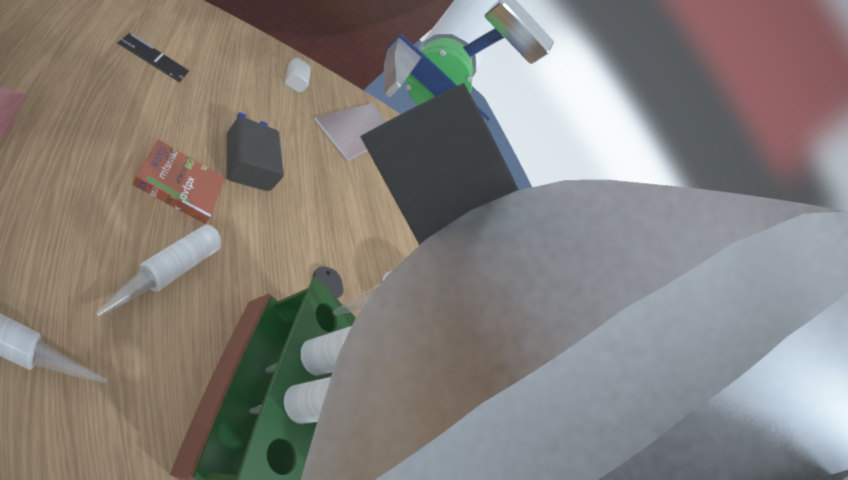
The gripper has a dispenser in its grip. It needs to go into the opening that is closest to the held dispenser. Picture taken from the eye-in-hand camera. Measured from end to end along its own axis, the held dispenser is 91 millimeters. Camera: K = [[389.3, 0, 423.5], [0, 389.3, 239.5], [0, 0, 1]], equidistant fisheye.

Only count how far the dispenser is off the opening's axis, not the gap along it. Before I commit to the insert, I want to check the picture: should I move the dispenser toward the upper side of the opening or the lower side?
Move it toward the lower side in the picture.
